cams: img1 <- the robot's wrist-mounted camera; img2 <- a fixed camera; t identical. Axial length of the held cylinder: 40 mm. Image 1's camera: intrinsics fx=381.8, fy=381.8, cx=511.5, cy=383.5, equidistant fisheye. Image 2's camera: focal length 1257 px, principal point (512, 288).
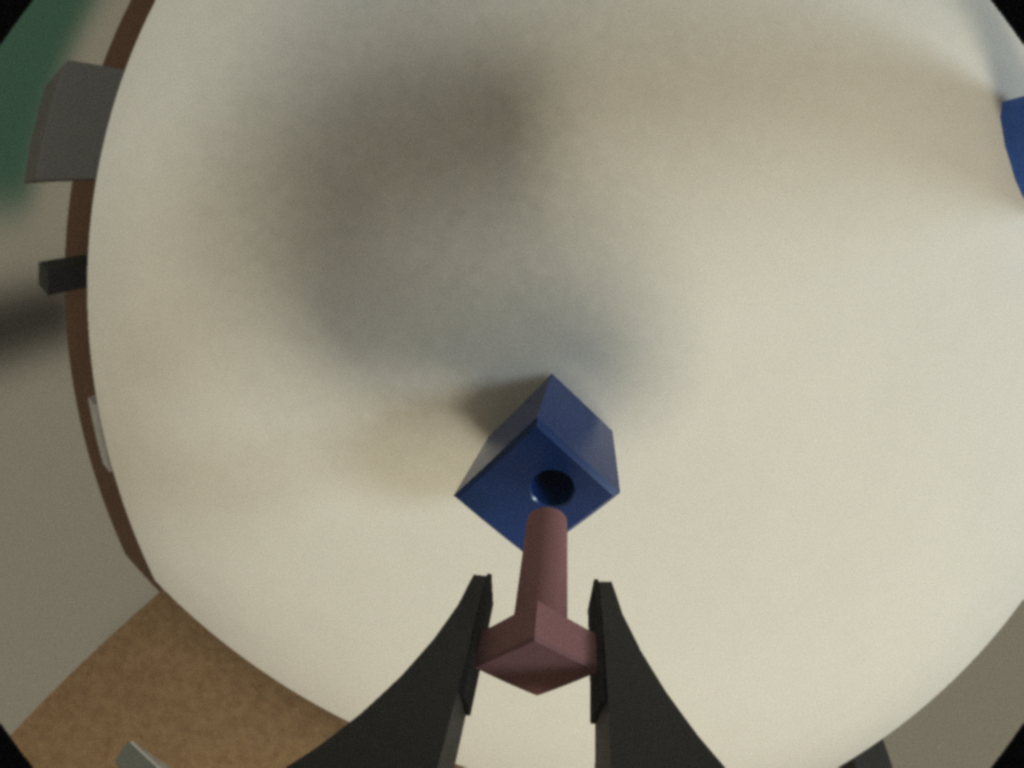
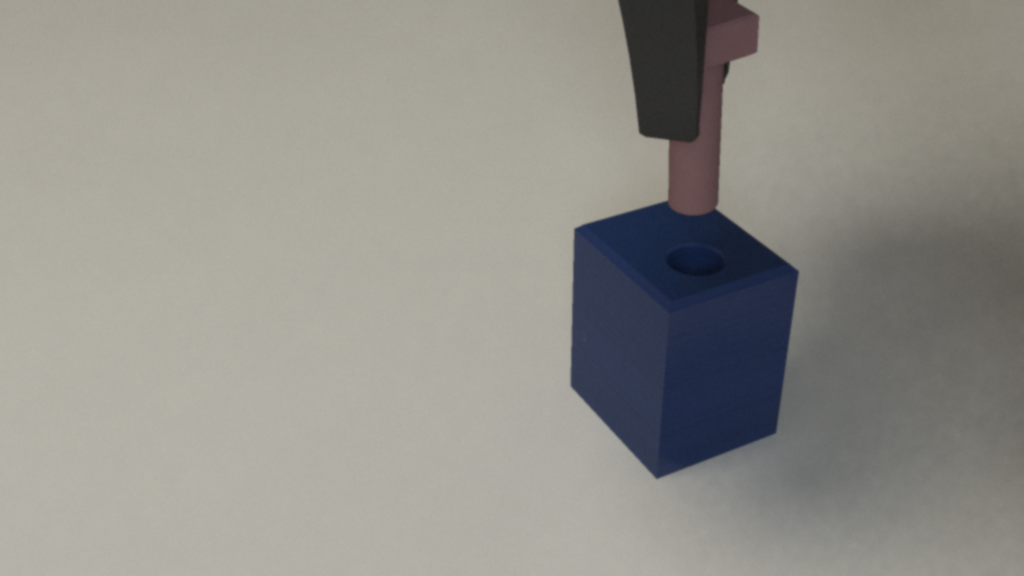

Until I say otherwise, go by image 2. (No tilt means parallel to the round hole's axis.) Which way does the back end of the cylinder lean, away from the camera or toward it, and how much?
Toward the camera, 4 degrees.
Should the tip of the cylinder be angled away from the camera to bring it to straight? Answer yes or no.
no
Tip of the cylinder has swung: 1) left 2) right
2
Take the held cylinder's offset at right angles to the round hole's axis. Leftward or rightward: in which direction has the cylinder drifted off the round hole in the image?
Leftward
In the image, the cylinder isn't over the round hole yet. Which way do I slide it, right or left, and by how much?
Right, 1.5 mm
